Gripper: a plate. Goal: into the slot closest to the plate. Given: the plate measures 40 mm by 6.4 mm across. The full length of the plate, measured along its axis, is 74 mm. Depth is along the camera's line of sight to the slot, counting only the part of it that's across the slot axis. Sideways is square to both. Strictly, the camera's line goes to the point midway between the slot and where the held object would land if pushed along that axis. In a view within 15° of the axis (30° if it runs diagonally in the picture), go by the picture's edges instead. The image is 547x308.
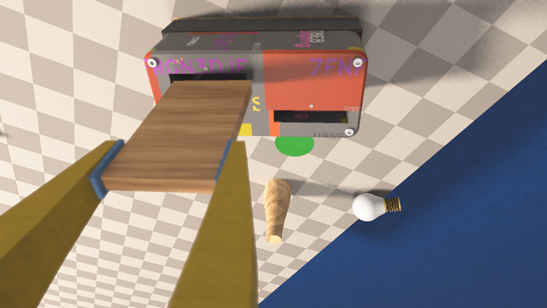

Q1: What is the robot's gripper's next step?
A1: Move the plate 3.6 mm left and 2.5 mm away from the camera. Then guide it straight in.
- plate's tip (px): (213, 86)
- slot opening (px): (208, 80)
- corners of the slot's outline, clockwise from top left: (168, 73), (246, 73), (247, 87), (171, 87)
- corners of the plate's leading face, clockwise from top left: (174, 80), (251, 80), (252, 91), (177, 92)
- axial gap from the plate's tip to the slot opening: 7.0 mm
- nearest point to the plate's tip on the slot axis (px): (204, 86)
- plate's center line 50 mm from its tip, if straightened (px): (184, 142)
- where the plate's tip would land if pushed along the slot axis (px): (216, 80)
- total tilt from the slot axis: 1 degree
